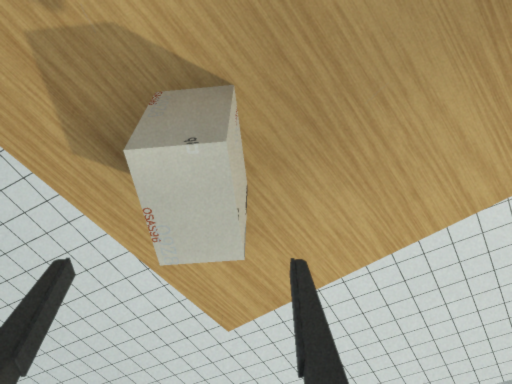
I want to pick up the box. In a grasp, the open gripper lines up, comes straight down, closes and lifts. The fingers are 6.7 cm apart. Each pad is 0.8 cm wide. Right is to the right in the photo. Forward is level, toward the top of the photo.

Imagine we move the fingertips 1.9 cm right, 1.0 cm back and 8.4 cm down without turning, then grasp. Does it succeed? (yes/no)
no
